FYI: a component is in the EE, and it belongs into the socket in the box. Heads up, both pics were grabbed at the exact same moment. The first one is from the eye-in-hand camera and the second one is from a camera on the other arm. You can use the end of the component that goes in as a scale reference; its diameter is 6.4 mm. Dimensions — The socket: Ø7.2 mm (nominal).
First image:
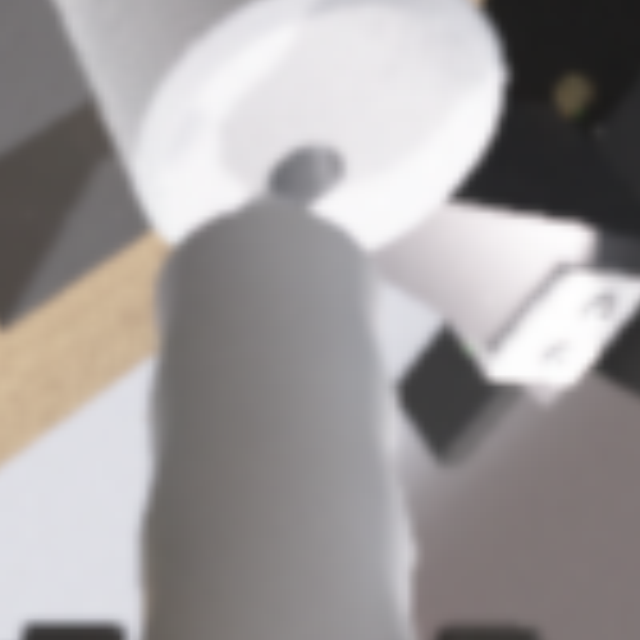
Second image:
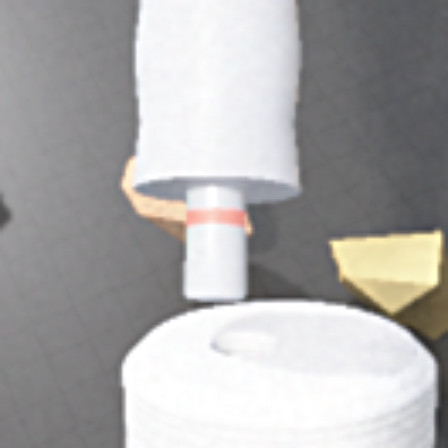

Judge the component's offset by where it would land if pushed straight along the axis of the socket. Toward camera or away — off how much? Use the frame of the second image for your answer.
3.7 mm away from the camera.

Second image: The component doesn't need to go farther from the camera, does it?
No, it doesn't.

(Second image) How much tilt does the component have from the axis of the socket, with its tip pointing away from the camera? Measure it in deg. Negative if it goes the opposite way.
-22

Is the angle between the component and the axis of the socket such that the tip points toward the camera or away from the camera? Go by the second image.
Toward

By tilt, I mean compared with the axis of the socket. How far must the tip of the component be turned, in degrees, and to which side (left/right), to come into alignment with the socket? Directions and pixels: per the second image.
2 degrees, right
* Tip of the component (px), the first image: [266, 224]
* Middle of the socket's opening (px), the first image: [305, 177]
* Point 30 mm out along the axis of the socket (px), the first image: [441, 443]
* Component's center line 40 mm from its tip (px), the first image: [274, 546]
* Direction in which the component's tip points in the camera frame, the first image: [-0.01, -0.50, 0.86]
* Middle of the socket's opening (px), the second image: [243, 344]
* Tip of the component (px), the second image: [215, 298]
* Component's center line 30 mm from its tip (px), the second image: [218, 20]
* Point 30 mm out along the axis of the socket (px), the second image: [240, 48]
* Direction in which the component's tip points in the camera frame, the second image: [-0.01, 1.00, -0.07]
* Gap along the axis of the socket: 3.9 mm
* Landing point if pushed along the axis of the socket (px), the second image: [216, 332]
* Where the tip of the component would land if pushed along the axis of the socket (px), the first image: [251, 193]

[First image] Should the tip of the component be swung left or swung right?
It should be swung left.

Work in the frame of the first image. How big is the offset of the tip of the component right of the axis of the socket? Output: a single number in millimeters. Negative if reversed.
-4.6

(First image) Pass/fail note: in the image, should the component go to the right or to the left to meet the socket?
To the right
